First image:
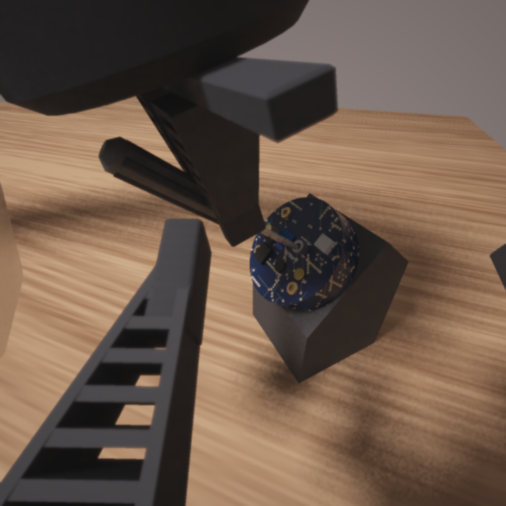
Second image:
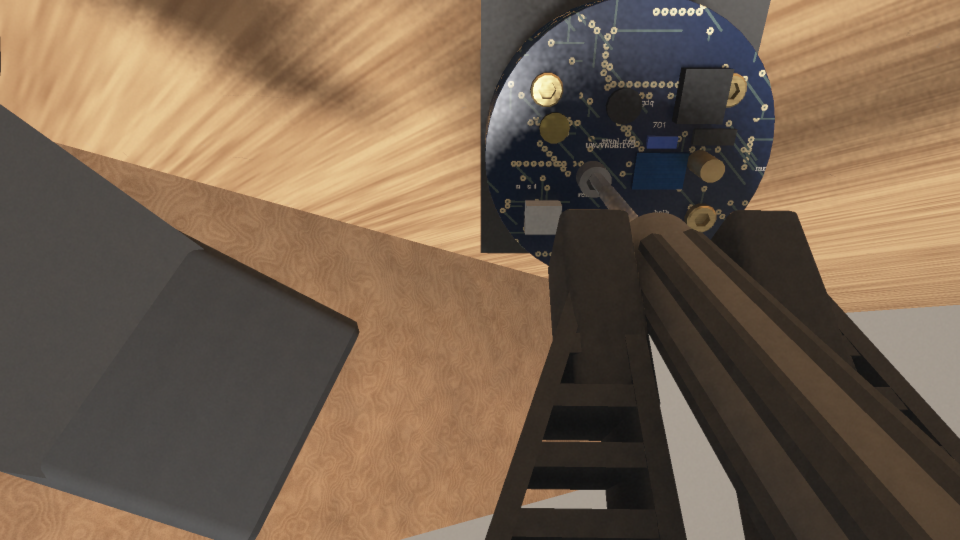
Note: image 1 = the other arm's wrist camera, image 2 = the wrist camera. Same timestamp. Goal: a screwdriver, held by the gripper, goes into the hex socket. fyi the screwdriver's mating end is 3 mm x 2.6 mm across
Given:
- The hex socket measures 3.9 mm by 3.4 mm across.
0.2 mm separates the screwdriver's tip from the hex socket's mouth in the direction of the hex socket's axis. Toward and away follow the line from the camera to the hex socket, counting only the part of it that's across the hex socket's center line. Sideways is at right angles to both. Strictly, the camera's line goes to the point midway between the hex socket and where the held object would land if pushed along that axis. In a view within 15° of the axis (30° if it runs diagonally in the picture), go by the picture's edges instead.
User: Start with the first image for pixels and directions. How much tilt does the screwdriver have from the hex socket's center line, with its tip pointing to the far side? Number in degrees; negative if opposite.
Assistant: -1
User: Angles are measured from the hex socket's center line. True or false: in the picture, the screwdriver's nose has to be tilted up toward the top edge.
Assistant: False
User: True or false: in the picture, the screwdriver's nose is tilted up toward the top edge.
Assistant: True
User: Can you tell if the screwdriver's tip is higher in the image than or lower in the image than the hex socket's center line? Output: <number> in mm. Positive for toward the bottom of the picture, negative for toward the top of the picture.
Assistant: 0.8
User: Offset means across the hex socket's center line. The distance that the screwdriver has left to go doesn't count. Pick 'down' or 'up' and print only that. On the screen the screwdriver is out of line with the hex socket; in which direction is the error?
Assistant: down
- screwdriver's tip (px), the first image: [296, 247]
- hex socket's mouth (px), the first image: [297, 246]
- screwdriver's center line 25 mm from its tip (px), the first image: [262, 230]
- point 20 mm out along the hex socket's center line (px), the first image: [272, 231]
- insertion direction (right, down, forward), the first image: [0.67, 0.31, 0.67]
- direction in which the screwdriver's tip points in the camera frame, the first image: [0.70, 0.29, 0.66]
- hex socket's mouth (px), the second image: [595, 182]
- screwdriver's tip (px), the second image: [596, 178]
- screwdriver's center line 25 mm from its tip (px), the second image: [627, 219]
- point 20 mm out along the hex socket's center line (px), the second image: [617, 217]
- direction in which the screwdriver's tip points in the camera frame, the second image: [0.01, -0.43, 0.90]
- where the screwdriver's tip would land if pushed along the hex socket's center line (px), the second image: [595, 178]
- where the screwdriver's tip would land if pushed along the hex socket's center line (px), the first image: [296, 247]
